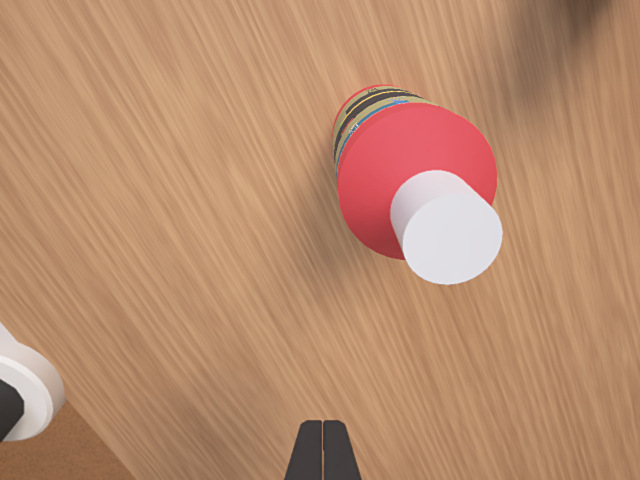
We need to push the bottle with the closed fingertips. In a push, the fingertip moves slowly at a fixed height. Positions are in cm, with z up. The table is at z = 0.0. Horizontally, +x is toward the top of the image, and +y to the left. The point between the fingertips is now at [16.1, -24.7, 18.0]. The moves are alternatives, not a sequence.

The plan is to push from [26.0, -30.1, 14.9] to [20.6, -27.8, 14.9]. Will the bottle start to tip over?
Yes.

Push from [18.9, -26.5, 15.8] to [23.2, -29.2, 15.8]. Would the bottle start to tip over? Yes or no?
Yes

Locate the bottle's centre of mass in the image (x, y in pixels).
[397, 160]

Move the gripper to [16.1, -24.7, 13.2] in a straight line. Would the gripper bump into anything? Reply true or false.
false
